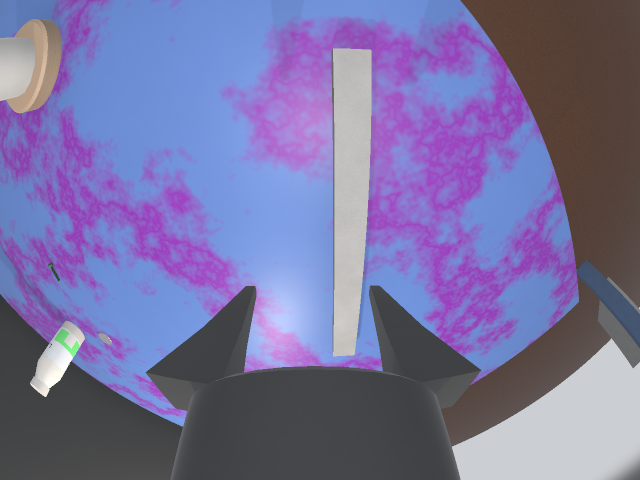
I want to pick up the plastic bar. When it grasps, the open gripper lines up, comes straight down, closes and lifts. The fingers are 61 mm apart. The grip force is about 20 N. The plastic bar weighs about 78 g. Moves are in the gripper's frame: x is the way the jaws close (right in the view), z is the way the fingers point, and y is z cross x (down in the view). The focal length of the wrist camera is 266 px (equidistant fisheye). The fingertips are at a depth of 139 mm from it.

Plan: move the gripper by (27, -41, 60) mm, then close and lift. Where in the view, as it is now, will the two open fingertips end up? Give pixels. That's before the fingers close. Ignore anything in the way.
(306, 180) and (396, 182)

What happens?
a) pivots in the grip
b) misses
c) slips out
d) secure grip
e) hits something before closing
d

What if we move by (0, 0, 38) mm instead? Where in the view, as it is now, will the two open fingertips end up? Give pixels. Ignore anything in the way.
(265, 252) and (359, 251)

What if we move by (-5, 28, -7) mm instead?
(252, 333) and (356, 333)

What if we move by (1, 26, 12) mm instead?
(266, 308) and (362, 308)

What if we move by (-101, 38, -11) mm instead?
(127, 333) and (200, 344)
